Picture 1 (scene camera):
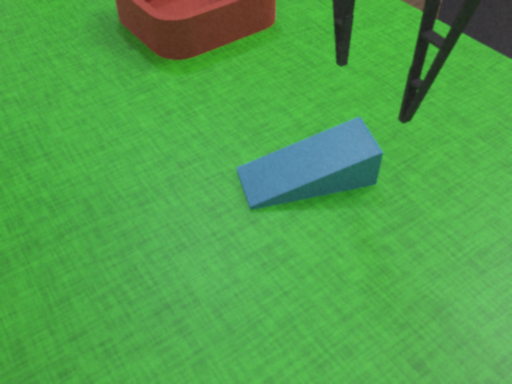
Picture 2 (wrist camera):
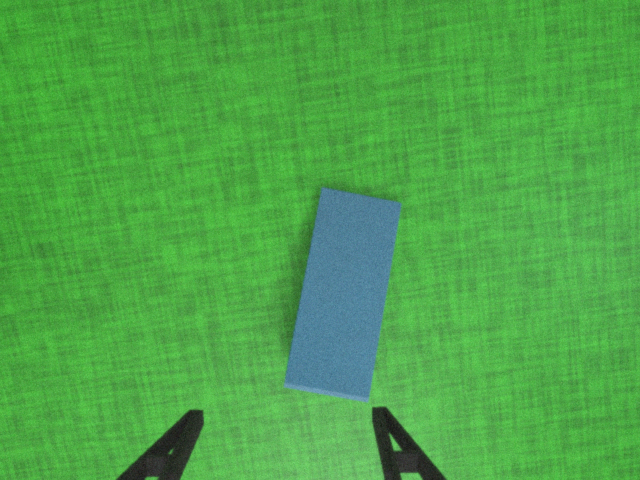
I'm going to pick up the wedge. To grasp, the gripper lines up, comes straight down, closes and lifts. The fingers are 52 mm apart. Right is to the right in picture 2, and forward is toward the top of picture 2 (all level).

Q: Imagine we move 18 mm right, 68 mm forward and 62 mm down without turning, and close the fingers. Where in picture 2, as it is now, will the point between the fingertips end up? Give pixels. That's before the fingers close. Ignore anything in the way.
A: [338, 184]

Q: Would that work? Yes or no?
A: No

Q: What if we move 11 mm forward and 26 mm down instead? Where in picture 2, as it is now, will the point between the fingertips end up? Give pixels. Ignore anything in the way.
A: [292, 348]

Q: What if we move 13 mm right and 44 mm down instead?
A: [326, 358]
